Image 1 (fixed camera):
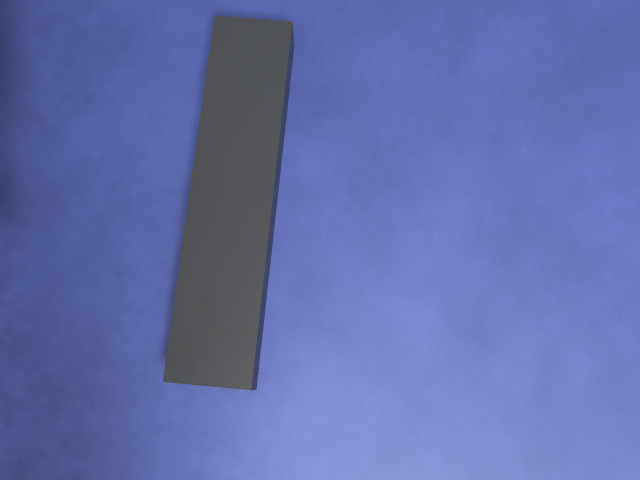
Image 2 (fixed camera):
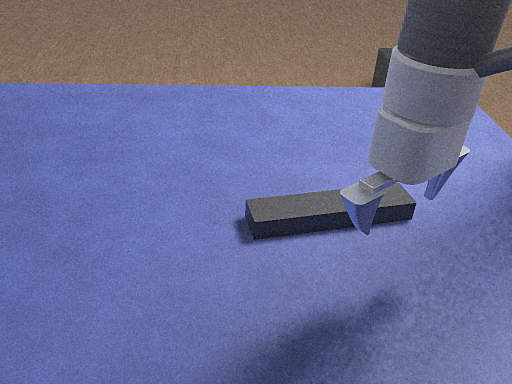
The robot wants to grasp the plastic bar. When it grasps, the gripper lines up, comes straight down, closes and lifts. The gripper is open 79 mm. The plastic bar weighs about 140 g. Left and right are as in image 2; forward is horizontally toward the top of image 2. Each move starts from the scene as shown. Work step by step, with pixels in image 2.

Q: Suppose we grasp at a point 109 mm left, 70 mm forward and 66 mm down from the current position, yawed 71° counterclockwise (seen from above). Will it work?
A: Open fingertips: (249, 198) and (274, 244)
Their height above the table: 11 mm
Way in: clear.
The fingers overlap it by 11 mm from their tips.
Width at the pads: 37 mm
Once gripped, the pads press on it head-on.
Weight: about 140 g
Center of mass: (330, 209), 77 mm horizontally from the middle of where it's gripped
The pads can hold that.
Answer: Yes

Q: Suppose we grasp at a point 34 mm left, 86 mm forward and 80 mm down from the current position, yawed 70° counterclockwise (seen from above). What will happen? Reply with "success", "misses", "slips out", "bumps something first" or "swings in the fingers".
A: Open fingertips: (315, 202) and (347, 247)
Their height above the table: -2 mm
Way in: a finger hits the table at (345, 248).
Answer: bumps something first

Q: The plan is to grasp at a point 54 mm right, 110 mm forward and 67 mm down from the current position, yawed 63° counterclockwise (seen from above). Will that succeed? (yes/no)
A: Open fingertips: (395, 183) and (427, 226)
Their height above the table: 11 mm
Way in: clear.
The fingers overlap it by 11 mm from their tips.
They only catch its edge, so the first finger pushes it aside.
Answer: no
